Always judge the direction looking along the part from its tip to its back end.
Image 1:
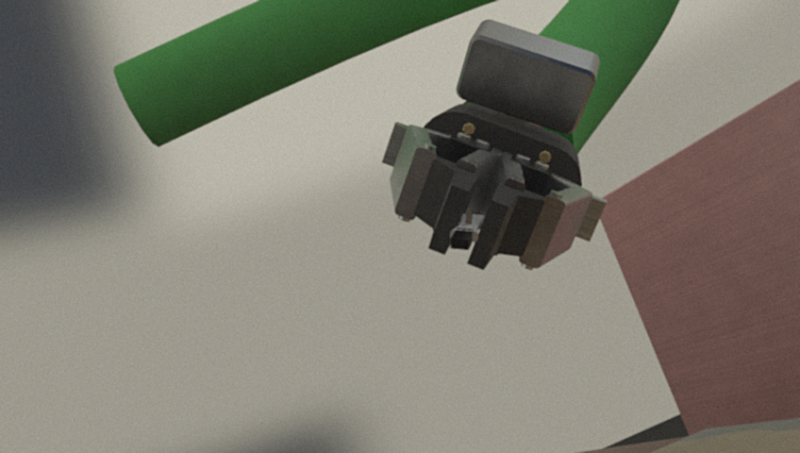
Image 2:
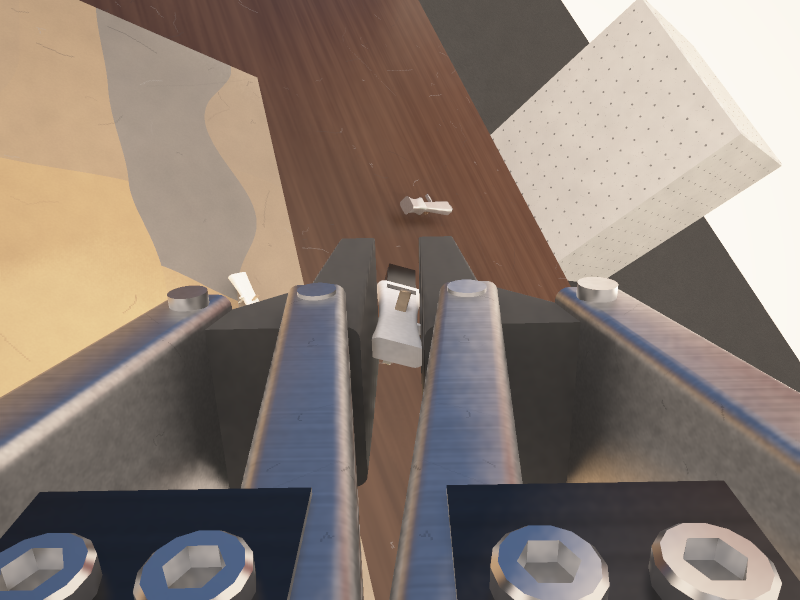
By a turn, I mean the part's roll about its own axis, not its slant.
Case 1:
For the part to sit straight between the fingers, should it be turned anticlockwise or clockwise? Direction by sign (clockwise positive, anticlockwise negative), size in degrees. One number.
+17
